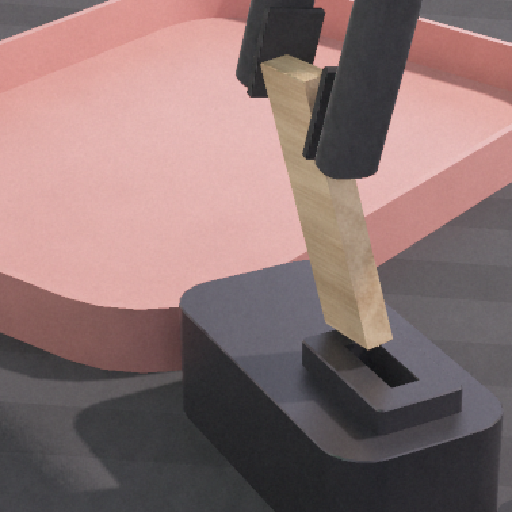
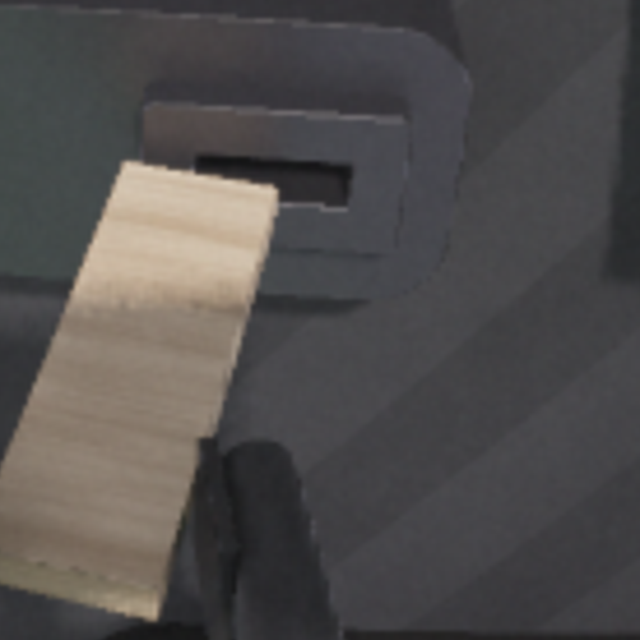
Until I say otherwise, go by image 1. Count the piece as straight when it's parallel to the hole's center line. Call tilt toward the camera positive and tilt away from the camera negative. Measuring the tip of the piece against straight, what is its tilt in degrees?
+3°
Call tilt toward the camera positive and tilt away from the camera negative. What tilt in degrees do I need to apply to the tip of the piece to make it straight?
-3°
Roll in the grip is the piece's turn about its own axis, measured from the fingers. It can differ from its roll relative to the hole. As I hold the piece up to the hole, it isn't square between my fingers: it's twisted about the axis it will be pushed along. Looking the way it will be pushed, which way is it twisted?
Counterclockwise
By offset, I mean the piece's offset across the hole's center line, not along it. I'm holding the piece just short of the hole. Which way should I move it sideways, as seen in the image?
Right.
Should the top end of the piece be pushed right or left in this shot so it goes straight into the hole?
Right.
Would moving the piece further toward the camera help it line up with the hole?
Yes
